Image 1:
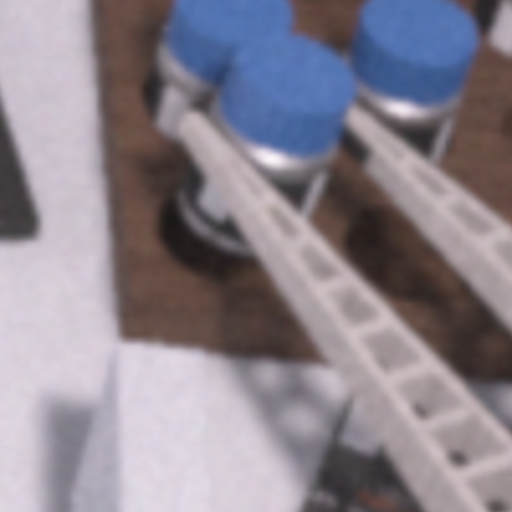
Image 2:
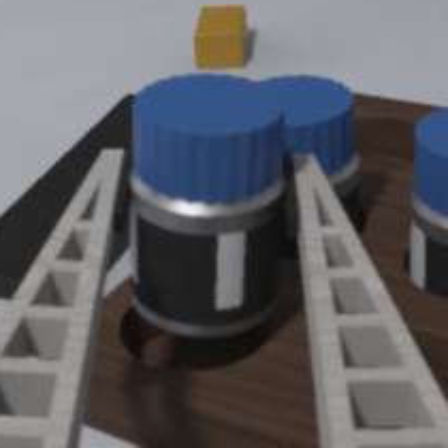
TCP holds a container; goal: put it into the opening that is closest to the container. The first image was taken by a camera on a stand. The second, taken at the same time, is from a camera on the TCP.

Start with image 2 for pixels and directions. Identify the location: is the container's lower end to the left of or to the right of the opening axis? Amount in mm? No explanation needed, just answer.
1.7 mm right
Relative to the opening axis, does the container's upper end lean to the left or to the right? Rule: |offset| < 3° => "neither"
right
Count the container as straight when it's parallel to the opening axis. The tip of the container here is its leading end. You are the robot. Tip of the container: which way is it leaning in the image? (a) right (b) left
b
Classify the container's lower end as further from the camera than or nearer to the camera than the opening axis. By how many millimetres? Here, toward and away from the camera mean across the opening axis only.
0.9 mm nearer
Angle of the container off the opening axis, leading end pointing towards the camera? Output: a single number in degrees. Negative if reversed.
0
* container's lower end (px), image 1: [238, 217]
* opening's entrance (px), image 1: [223, 235]
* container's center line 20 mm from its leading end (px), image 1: [266, 146]
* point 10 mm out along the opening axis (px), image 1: [234, 201]
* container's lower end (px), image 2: [204, 301]
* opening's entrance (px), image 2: [197, 322]
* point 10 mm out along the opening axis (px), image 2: [192, 278]
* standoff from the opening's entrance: 5.3 mm
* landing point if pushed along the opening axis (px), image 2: [206, 324]
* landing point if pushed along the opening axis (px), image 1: [232, 235]
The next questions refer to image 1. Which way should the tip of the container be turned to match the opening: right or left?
Right
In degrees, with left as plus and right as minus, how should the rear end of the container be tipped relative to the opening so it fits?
+4°
